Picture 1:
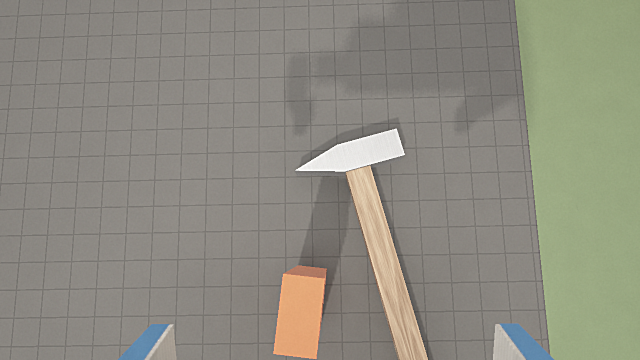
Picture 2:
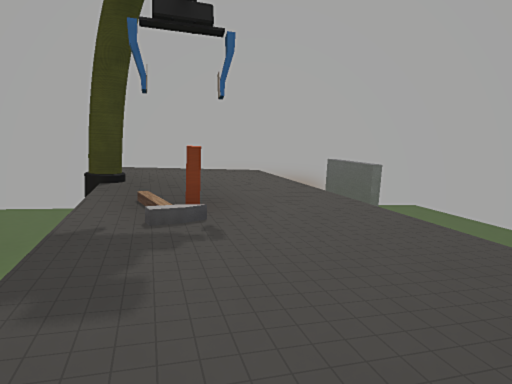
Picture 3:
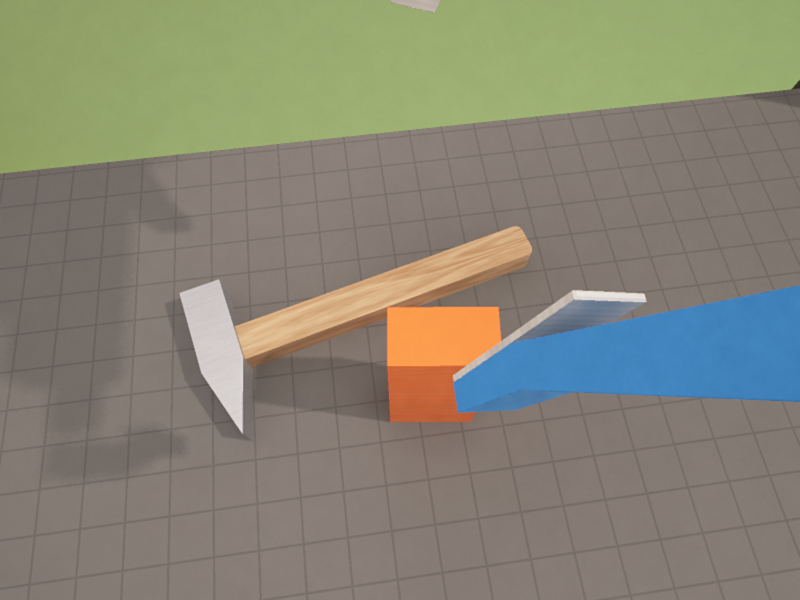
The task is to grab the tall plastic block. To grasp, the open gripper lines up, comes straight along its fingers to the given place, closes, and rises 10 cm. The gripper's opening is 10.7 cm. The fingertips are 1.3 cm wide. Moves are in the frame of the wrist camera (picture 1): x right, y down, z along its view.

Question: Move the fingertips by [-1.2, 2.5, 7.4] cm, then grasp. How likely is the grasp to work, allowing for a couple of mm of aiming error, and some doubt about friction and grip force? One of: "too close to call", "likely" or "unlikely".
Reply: too close to call
